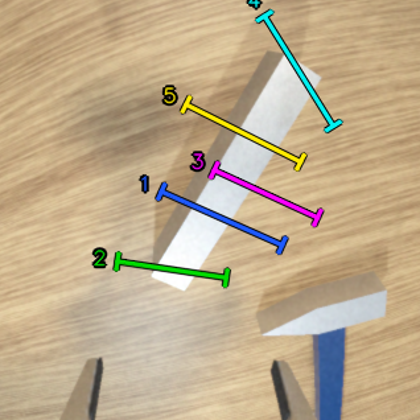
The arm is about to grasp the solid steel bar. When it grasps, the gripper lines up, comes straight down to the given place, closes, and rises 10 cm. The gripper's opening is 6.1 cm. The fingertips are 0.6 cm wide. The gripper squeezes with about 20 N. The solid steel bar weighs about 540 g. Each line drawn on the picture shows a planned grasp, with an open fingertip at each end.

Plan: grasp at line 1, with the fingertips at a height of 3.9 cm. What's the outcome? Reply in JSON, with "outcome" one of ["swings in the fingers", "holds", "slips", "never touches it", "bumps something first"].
{"outcome": "never touches it"}
